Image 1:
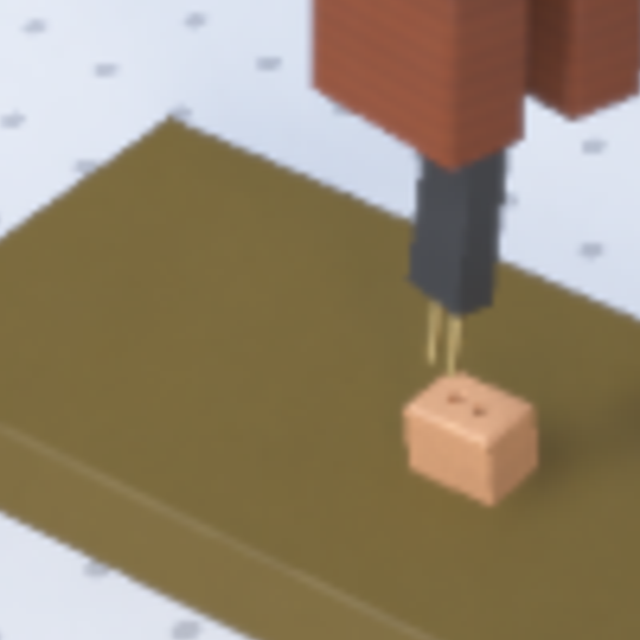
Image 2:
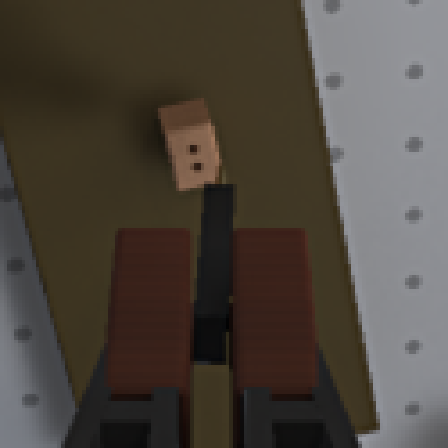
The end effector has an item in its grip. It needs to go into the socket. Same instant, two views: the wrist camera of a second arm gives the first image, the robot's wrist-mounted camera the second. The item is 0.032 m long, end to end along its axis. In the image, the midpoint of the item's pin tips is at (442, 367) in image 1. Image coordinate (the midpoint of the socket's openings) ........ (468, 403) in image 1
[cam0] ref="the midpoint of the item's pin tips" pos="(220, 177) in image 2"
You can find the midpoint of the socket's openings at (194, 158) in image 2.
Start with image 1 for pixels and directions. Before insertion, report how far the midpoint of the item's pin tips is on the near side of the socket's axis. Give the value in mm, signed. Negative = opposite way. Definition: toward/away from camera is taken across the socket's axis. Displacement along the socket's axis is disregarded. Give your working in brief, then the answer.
Image 1: tip at (442, 367), socket at (468, 403)
Image 2: tip at (220, 177), socket at (194, 158)
Let g be the gap along the axis, d the offset away from image 1's camera, and s the offset to the right in image 1
s ≈ -1.8 mm
In image 1 it looks 3.0 mm out along the axis: 0.77 g + 0.64 d = 3.0
In image 2 it looks 2.3 mm across the axis (right is positive): -0.76 d - 0.64 s = 2.3
Solving: g = 5.2 mm, d = -1.5 mm
Final answer: 1.5

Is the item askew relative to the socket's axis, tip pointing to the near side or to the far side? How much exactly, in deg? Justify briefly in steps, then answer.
Tip at (442, 367)
10 mm back along its center line: (453, 257)
If it were straight, that would be at (431, 264)
The difference has a component of 7.1 px to the far side
At about 8.06 px/mm, that's 7.1 / 8.06 = 0.9 mm
Its tail end leans asin(0.9 / 10) = 5° that way, so its tip points to the near side
Final answer: near side, 5°

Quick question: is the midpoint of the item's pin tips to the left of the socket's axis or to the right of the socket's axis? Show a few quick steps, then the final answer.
Tip at (442, 367), socket at (468, 403)
Gap along the axis ≈ 5.2 mm
Pushed straight in, it lands at (447, 418)
Its miss has a component of 22.6 px left
Scale that way ≈ 12.89 px/mm
Offset = 22.6 / 12.89 = 1.8 mm
Final answer: left

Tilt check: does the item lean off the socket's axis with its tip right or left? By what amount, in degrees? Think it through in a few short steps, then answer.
Tip at (442, 367)
10 mm back along its center line: (453, 257)
If it were straight, that would be at (431, 264)
The difference has a component of 22.7 px right
At about 13.28 px/mm, that's 22.7 / 13.28 = 1.7 mm
Its tail end leans asin(1.7 / 10) = 10° that way, so its tip points left
Final answer: left, 10°

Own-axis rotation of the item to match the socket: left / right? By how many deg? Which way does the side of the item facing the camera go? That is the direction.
Hard to tell from this view: somewhere between 1° left and 30° right. A closer look or another angle would help.

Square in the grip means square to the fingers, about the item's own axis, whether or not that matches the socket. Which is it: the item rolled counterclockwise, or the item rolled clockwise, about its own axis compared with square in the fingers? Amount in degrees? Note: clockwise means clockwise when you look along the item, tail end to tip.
Unclear from this view: probably between 8° clockwise and 23° counterclockwise. A closer look or another angle would help.
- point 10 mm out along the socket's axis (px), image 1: (458, 303)
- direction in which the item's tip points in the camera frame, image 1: [-0.14, 0.88, 0.46]
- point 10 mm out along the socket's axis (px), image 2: (207, 202)
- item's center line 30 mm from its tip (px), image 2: (210, 327)
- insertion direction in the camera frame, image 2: [-0.15, -0.36, 0.92]
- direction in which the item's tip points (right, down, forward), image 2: [0.04, -0.34, 0.94]
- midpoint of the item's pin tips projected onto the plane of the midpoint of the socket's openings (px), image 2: (213, 155)

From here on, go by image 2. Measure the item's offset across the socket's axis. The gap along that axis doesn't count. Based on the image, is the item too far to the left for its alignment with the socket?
No

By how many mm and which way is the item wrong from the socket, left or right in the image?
2.3 mm right
